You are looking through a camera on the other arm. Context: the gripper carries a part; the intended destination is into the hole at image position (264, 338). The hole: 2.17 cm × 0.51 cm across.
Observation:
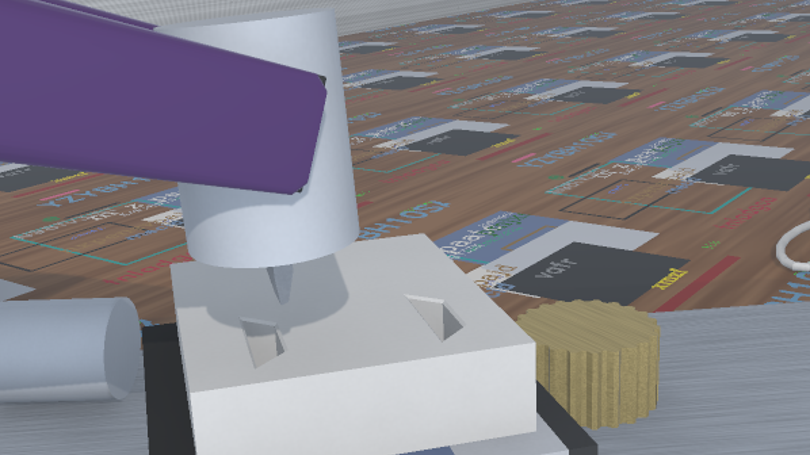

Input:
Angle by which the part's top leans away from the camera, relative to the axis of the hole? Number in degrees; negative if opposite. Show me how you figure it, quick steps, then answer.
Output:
If it were straight, the part would be seen about 70° from end-on
It's seen about 73° from end-on
Its top leans 73 - 70 = 3° farther from the camera, so its leading end points closer to the camera
Answer: 3
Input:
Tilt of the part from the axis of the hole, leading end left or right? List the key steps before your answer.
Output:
Leading end at [282, 298]
30 mm back along its center line: [255, 99]
If it were straight, that would be at [265, 99]
The difference has a component of 9.9 px left
At about 7.06 px/mm, that's 9.9 / 7.06 = 1.4 mm
Its top leans asin(1.4 / 30) = 3° that way, so its leading end points right
Answer: Right
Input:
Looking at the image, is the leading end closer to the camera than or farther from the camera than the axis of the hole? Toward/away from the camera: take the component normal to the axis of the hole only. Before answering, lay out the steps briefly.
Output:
Leading end at [282, 298], hole at [264, 338]
Gap along the axis ≈ 11.4 mm
Pushed straight in, it lands at [288, 367]
Its miss has a component of 31.5 px closer to the camera
Scale that way ≈ 2.44 px/mm
Offset = 31.5 / 2.44 = 12.9 mm
Answer: Closer
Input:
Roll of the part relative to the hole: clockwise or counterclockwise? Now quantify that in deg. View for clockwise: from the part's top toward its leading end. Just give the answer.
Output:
0°
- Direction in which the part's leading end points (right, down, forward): [0.11, 0.96, 0.25]
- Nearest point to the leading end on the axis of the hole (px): [258, 273]
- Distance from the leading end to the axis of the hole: 13.3 mm
